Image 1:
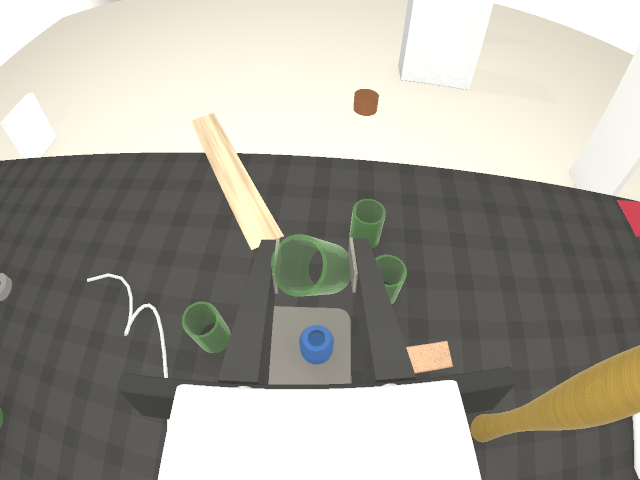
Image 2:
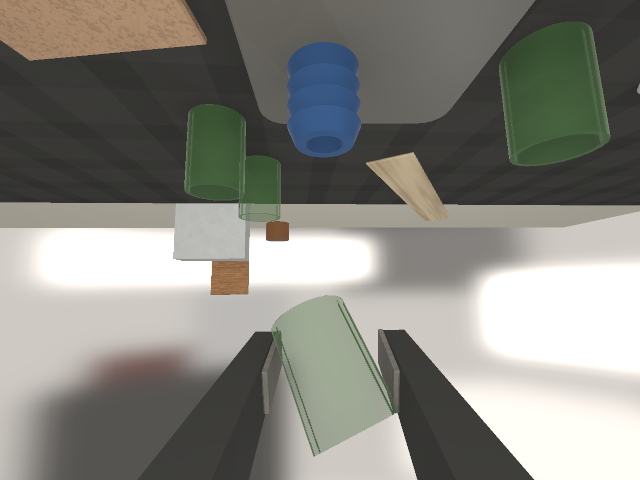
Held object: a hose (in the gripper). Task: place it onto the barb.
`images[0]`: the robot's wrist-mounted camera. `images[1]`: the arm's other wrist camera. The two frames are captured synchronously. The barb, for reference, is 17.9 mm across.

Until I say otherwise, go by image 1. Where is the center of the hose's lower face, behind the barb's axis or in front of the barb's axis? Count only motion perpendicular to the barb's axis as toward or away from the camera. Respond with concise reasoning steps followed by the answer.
Image 1: leading end at [328, 268], barb at [316, 338]
Image 2: leading end at [308, 316], barb at [324, 145]
Let g be the gap along the axis, d the offset away from image 1's camera, and s the offset to the right in image 1
s ≈ 4.7 mm
In image 1 it looks 28.5 mm out along the axis: 0.31 g + 0.95 d - 0.04 s = 28.5
In image 2 it looks 44.7 mm out along the axis: 0.9 g + 0.44 d - 0.02 s = 44.7
Solving: g = 41.7 mm, d = 16.6 mm
=> behind

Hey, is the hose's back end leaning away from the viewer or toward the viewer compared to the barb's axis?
toward

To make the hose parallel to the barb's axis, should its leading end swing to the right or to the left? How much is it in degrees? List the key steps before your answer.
Leading end at [328, 268]
20 mm back along its center line: [309, 266]
If it were straight, that would be at [330, 241]
The difference has a component of 20.5 px to the left
At about 2.75 px/mm, that's 20.5 / 2.75 = 7.5 mm
Its back end leans asin(7.5 / 20) = 22° that way, so its leading end points to the right
=> 22° left
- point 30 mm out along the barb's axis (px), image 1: [316, 316]
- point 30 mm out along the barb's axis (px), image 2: [327, 270]
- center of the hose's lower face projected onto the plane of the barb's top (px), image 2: [306, 171]
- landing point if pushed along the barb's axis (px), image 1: [326, 308]
